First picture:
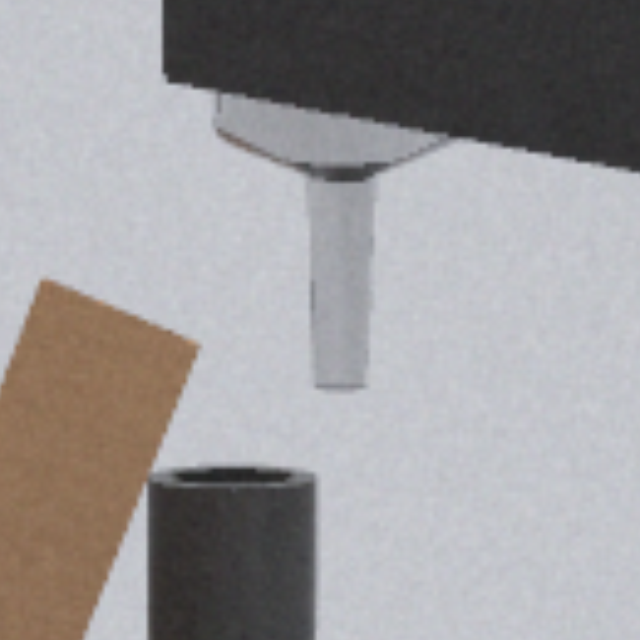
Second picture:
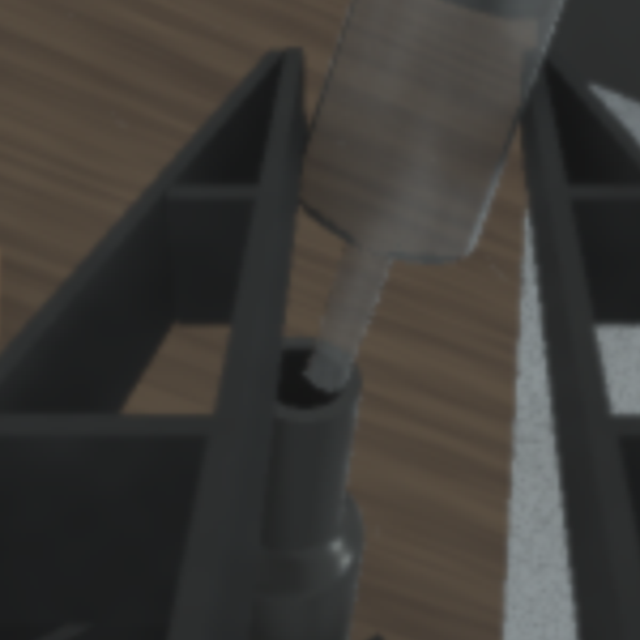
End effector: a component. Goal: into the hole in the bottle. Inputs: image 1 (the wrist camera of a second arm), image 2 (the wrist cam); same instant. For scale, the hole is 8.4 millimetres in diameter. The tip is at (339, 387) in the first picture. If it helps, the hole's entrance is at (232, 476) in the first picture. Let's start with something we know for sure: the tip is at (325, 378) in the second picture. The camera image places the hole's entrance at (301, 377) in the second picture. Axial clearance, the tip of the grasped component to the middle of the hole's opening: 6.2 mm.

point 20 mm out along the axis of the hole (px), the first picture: (232, 169)
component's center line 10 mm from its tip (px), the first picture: (341, 233)
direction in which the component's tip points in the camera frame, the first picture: [-0.01, 1.00, -0.01]
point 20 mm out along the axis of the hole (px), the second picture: (326, 194)
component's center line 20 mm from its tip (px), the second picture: (395, 176)
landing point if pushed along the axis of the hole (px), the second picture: (317, 435)
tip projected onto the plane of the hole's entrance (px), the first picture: (338, 482)
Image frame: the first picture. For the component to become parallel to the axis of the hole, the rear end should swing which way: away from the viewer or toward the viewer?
toward
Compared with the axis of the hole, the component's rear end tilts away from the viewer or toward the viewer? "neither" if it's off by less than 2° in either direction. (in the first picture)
away
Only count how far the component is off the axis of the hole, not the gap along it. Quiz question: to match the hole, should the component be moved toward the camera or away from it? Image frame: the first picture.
Away from it
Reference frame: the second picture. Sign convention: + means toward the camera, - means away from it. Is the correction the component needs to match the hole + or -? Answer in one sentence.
The correction is -.
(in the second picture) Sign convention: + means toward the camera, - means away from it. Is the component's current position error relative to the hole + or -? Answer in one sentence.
The error is +.
